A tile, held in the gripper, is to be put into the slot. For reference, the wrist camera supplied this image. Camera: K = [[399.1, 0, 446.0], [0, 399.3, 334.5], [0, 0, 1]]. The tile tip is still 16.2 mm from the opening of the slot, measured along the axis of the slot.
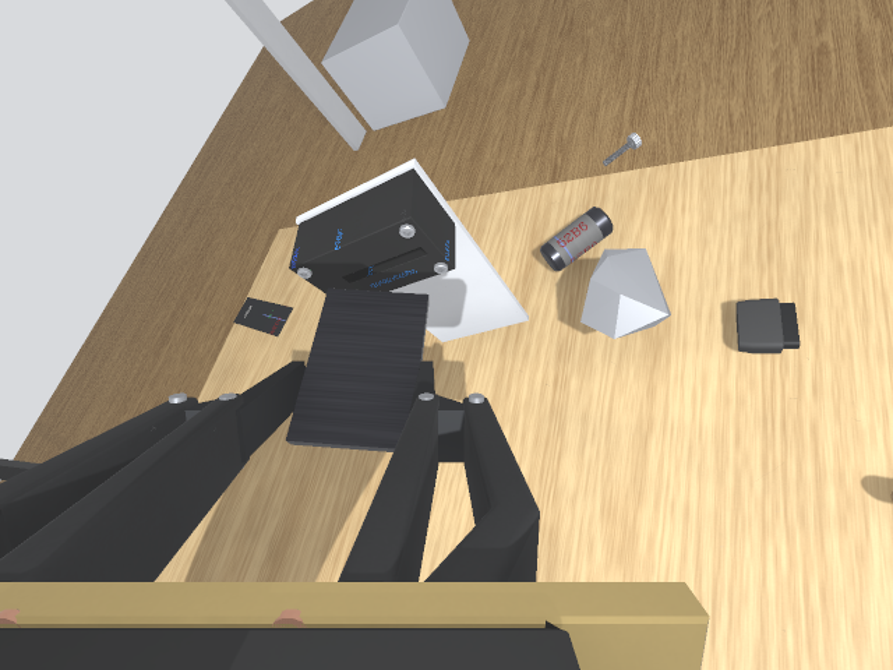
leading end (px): x=379, y=294
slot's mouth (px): x=382, y=266
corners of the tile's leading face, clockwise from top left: x=328, y=287, x=428, y=294, x=429, y=301, x=331, y=295
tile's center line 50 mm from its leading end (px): x=359, y=391
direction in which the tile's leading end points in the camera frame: [0.07, -0.86, 0.51]
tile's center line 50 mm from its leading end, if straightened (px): x=369, y=394
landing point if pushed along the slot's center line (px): x=381, y=267
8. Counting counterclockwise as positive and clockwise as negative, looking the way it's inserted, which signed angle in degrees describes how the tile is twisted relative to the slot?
-29°
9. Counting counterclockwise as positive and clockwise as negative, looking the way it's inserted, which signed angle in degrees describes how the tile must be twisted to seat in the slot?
29°
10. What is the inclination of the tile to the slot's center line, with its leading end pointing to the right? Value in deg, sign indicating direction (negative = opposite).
5
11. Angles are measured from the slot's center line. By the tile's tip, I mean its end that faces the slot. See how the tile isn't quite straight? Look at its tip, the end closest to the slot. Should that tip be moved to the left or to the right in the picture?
Left
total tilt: 5°
